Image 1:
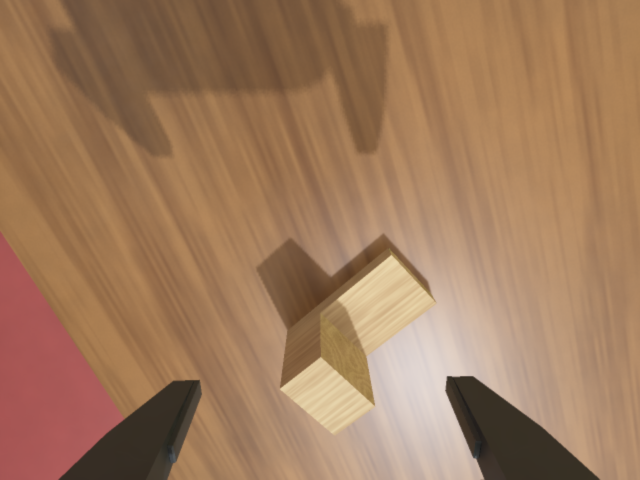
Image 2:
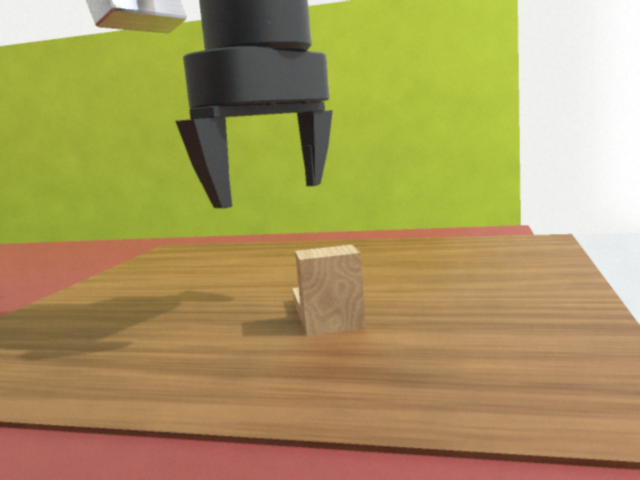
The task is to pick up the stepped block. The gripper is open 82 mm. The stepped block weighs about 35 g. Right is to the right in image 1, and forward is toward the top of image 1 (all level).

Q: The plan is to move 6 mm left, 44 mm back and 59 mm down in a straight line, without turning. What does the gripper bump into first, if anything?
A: Nothing
